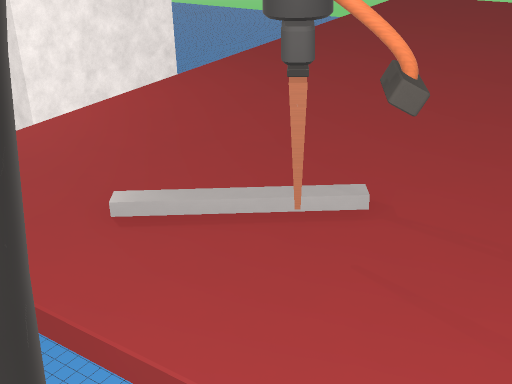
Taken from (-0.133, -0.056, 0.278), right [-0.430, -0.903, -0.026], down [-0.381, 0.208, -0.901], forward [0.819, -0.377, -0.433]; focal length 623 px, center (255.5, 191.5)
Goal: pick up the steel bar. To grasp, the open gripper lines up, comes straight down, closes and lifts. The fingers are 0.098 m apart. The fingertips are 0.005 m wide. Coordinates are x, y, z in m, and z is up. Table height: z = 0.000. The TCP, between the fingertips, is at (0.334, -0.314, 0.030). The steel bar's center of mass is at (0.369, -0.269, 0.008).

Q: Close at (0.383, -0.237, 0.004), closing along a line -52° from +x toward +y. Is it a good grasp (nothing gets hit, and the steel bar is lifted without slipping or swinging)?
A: No.
